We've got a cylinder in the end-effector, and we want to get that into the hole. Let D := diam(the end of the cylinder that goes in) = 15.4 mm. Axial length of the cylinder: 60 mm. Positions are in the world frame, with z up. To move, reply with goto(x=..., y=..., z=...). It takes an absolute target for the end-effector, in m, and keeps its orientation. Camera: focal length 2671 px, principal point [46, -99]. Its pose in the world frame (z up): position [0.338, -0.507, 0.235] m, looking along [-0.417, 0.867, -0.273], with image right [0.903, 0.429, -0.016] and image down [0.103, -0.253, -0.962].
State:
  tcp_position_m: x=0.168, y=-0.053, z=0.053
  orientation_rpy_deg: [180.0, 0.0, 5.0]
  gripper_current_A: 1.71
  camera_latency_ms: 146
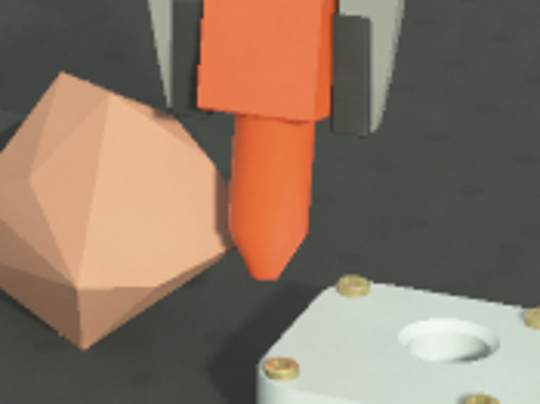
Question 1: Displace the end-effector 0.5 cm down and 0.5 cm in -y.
goto(x=0.168, y=-0.058, z=0.048)
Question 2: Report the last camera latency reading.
146 ms
